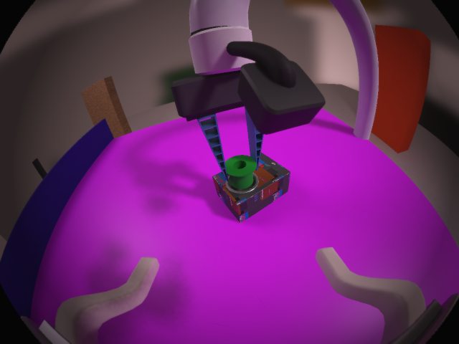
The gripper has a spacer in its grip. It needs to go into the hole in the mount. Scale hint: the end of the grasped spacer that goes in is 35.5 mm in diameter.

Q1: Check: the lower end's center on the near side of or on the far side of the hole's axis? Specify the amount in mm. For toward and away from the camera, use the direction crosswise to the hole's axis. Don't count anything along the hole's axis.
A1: Can't tell exactly from this view: somewhere between 7.0 mm to the near side and 3.0 mm to the far side. A closer look or another angle would help.
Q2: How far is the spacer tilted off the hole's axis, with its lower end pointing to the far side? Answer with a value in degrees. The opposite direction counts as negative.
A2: 0
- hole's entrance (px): [241, 180]
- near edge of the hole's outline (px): [243, 190]
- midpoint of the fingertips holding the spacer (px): [240, 172]
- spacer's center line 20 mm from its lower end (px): [240, 170]
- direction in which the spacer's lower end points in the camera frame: [0.13, 0.77, 0.63]
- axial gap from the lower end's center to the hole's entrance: 0.1 mm
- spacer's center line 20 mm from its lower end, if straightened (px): [240, 170]
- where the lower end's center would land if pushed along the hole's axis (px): [241, 180]
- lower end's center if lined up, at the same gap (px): [241, 180]
